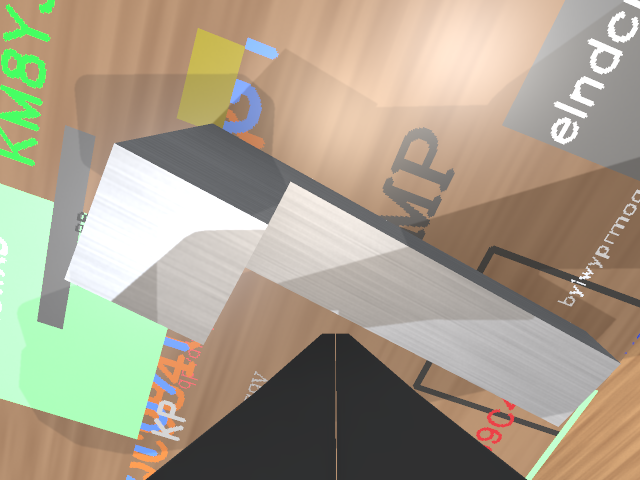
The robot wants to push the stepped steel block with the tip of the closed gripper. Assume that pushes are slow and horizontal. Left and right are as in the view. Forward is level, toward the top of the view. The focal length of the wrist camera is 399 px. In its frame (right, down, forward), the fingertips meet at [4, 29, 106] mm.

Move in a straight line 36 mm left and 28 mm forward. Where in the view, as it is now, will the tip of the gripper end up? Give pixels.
[187, 248]

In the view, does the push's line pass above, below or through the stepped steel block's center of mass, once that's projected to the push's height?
Below it

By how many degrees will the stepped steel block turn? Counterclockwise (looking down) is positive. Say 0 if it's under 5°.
-12
